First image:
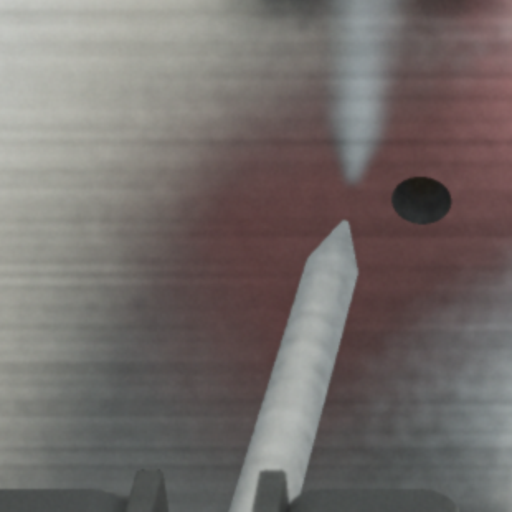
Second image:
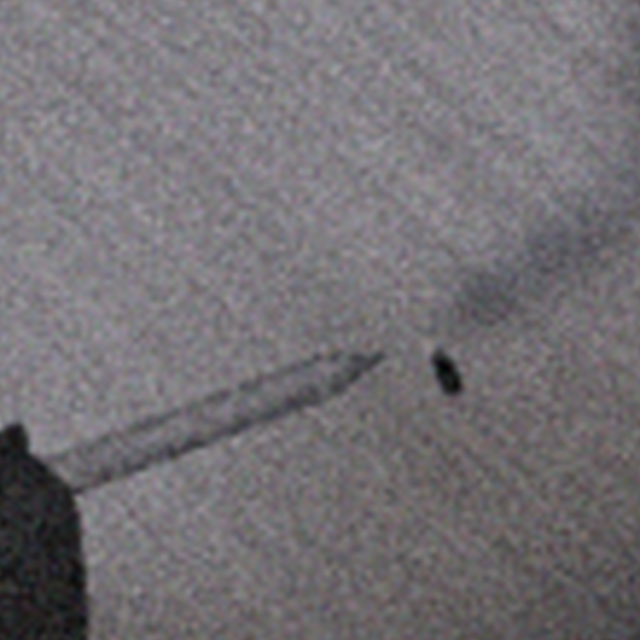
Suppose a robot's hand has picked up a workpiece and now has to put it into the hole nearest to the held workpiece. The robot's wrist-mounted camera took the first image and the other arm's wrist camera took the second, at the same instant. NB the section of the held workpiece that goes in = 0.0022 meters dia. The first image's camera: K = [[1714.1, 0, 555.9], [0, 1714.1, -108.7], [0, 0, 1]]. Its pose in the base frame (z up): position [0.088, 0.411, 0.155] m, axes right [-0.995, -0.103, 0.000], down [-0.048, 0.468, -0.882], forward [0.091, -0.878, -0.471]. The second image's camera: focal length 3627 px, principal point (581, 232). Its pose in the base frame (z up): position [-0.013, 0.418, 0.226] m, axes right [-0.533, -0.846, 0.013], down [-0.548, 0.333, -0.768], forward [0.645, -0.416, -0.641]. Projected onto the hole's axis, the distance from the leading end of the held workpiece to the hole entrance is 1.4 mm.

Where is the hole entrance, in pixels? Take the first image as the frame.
(421, 200)

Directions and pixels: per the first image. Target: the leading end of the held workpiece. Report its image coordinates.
(344, 223)

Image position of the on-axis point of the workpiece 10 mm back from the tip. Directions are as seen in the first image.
(300, 379)

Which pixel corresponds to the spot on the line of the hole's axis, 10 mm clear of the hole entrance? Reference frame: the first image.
(403, 364)

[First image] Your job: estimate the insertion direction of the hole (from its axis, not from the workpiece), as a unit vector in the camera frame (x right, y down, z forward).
[0.00, -0.47, 0.88]

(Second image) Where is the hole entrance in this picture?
(447, 374)

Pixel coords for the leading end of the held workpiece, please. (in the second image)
(385, 353)

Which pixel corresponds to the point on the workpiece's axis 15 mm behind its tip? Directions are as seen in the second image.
(115, 456)

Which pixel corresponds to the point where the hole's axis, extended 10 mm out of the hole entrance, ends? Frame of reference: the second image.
(276, 460)

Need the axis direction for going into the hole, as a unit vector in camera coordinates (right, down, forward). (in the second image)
[0.79, -0.39, 0.48]

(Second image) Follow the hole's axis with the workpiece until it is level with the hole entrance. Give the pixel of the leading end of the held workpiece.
(408, 341)

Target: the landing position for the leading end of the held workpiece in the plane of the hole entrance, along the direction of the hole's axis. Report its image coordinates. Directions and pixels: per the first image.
(348, 203)

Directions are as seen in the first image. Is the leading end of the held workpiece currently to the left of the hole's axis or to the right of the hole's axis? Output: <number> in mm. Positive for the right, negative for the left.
-3.1

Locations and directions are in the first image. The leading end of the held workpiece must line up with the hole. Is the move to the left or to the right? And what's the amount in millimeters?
right, 3.1 mm

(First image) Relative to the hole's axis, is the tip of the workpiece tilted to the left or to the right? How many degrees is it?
right, 4 degrees

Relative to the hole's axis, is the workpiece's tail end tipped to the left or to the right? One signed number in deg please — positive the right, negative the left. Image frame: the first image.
-4

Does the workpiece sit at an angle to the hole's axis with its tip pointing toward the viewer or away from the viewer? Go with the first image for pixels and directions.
away

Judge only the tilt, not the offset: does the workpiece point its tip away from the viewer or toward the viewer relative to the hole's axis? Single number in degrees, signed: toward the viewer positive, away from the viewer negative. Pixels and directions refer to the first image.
-3

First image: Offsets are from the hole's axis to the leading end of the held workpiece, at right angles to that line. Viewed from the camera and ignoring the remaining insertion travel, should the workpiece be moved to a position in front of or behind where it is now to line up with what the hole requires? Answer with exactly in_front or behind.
in_front

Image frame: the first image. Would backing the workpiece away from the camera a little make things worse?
Yes

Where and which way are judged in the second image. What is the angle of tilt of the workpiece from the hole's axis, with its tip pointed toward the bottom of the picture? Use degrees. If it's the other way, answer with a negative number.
+5

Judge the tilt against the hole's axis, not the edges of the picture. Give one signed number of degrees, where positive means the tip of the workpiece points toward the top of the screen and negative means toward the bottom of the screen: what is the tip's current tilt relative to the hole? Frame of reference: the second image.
-5
